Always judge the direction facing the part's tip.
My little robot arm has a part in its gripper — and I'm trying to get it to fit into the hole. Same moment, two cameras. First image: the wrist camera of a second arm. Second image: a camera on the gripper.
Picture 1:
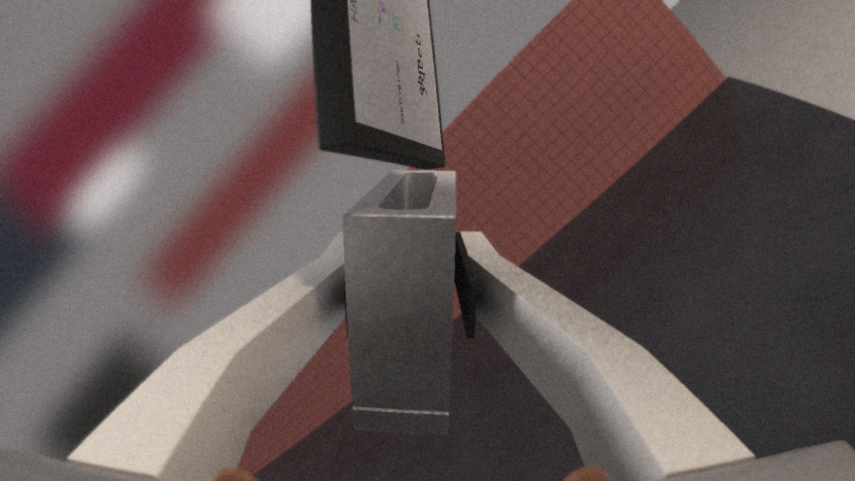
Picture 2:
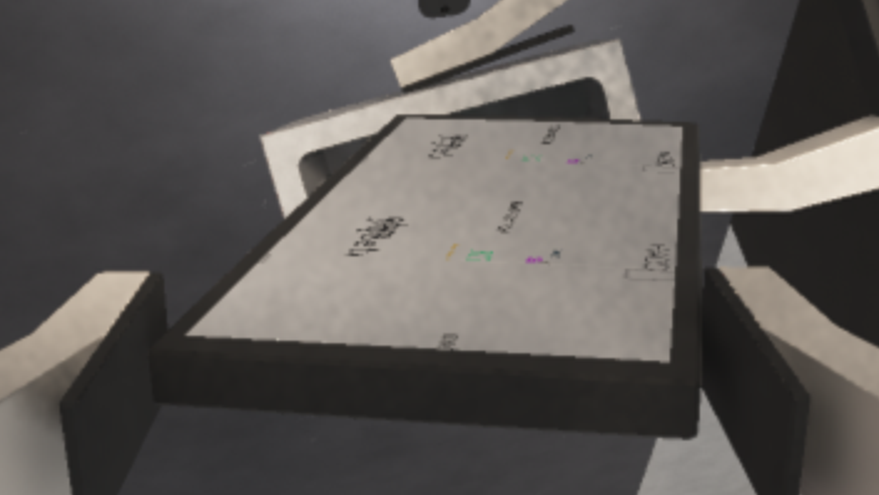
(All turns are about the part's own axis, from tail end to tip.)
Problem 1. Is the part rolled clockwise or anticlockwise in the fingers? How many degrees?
1° clockwise
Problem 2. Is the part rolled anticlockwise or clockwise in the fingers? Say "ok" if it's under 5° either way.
ok
